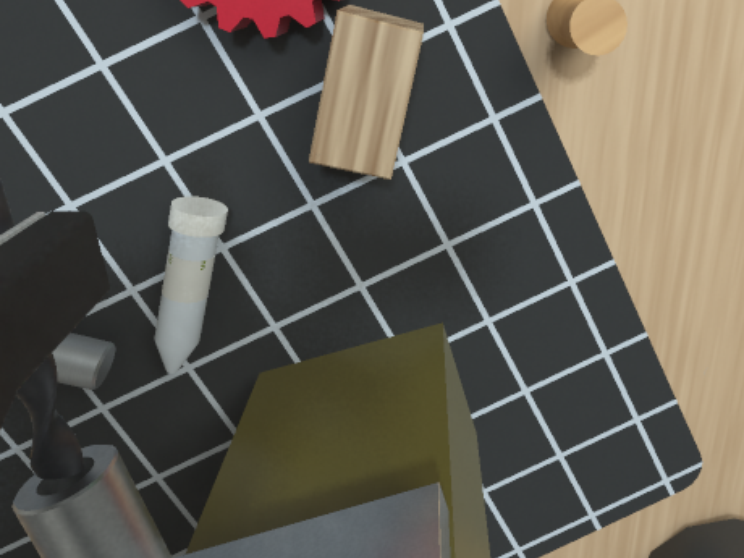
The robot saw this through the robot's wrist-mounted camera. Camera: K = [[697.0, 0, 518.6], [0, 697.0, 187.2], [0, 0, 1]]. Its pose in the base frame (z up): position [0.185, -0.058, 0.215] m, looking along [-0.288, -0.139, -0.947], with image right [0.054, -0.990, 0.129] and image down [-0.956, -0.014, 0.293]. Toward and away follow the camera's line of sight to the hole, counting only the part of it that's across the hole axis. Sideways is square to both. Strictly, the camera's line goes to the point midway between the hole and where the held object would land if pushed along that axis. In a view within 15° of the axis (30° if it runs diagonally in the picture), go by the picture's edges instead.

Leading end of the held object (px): x=60, y=472
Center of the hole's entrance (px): x=65, y=475
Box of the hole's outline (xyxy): [36, 457, 94, 495]
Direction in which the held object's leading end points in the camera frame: [0.01, 0.93, 0.36]

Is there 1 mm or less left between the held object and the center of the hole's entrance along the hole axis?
Yes
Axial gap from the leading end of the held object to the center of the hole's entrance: 0.8 mm
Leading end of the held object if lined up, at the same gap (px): x=63, y=471
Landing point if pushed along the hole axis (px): x=63, y=476

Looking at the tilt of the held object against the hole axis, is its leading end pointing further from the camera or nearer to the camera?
Further

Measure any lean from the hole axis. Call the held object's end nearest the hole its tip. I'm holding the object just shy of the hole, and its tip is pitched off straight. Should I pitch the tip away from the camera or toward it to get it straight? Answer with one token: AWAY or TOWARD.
TOWARD

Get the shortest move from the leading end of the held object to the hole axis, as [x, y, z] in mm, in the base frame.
[0.1, -0.3, 0.0]

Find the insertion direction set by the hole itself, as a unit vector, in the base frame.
[-0.96, -0.28, 0.00]

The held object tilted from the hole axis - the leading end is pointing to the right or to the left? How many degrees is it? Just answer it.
Left, 7.3°

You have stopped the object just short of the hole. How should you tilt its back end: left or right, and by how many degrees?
Left, 7.3°

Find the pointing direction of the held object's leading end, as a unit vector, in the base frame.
[-0.99, -0.07, -0.07]
